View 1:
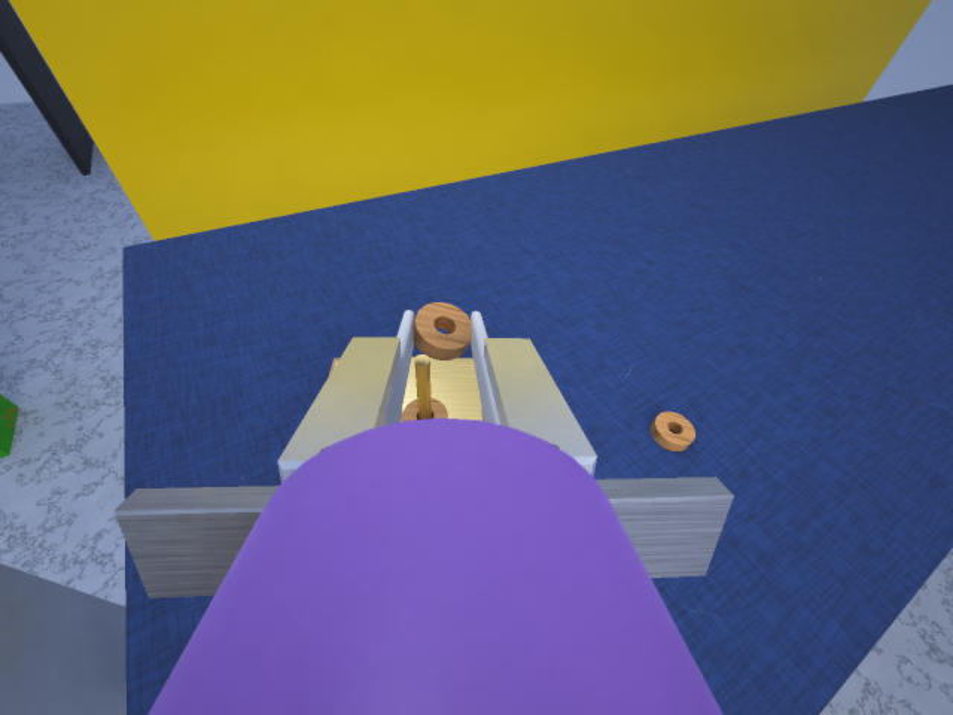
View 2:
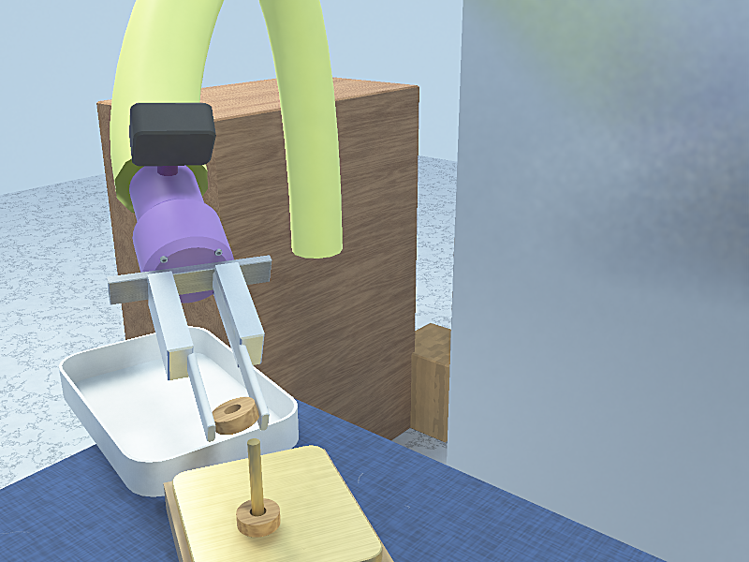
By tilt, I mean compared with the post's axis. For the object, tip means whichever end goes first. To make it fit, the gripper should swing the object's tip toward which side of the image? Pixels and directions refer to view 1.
Right
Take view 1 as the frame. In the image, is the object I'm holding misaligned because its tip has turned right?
No
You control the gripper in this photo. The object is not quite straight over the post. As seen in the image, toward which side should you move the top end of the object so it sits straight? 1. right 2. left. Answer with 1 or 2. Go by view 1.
2
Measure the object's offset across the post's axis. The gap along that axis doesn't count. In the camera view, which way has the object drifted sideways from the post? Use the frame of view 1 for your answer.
To the right
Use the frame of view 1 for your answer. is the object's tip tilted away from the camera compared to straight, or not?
yes
